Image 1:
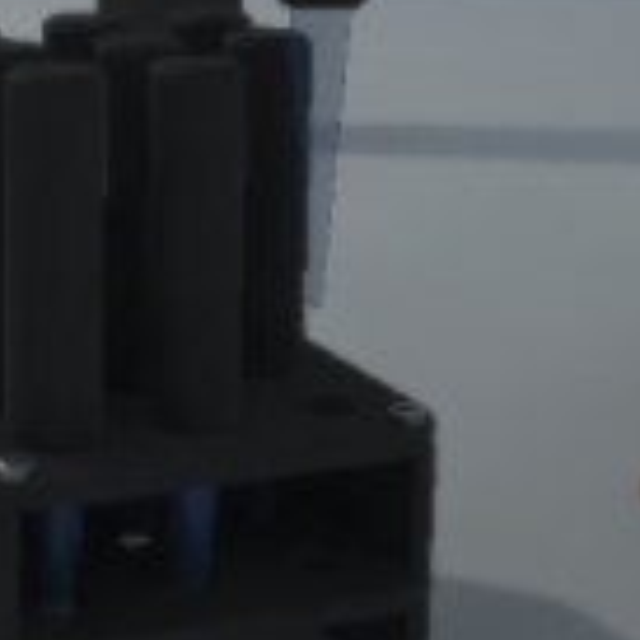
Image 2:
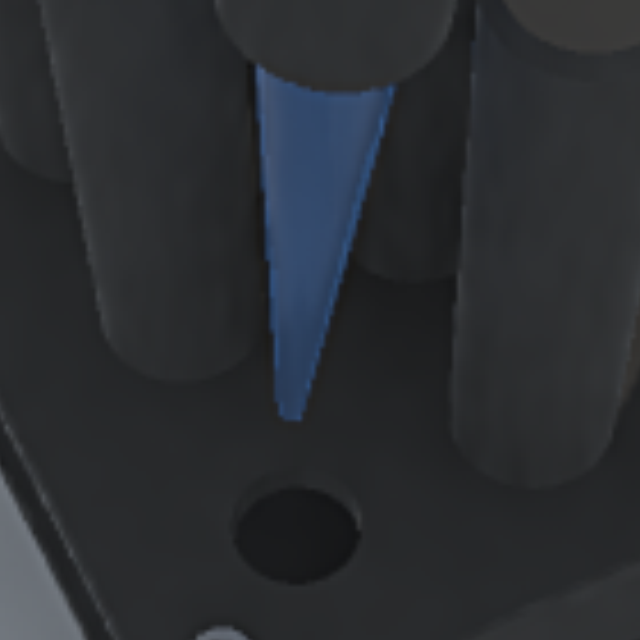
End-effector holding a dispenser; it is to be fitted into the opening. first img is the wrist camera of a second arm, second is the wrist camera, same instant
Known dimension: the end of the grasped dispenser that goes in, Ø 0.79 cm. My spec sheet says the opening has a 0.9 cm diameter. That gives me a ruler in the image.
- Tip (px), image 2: (290, 410)
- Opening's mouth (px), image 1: (322, 406)
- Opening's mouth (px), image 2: (296, 525)
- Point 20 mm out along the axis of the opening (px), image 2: (287, 373)

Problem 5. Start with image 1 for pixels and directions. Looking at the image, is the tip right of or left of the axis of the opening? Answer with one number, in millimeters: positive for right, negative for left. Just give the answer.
-1.3
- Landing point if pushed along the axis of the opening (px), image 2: (296, 508)
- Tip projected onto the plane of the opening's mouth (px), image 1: (312, 406)
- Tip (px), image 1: (315, 306)
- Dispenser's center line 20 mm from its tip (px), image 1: (318, 150)
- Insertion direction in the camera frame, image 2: [-0.02, 0.32, 0.95]

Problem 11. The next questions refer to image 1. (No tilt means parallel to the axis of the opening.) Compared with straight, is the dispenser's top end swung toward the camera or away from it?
The top end is swung away from the camera.

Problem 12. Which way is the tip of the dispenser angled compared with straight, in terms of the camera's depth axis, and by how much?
Toward the camera, 5°
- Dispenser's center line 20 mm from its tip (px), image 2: (310, 224)
